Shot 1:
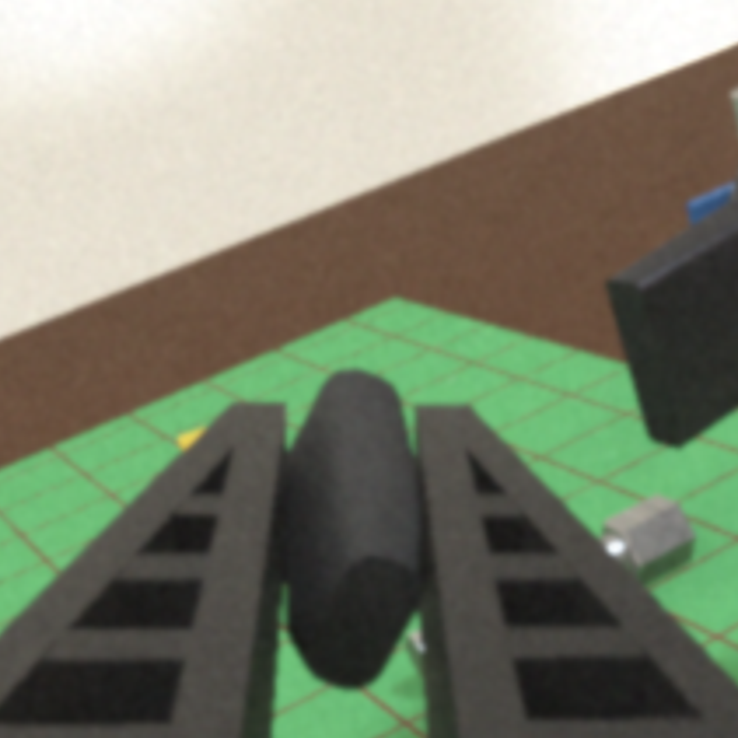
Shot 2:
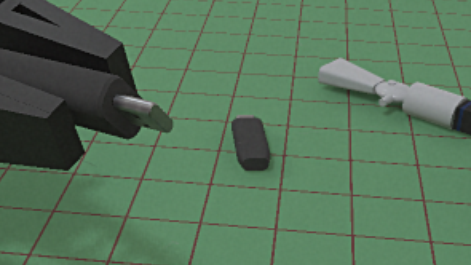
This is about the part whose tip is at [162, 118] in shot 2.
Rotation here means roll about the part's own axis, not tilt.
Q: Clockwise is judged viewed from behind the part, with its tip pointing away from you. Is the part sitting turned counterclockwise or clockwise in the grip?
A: clockwise
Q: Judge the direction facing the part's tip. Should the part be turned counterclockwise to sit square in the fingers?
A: no
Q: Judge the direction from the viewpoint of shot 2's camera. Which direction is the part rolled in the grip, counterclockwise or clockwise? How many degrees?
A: 26° counterclockwise
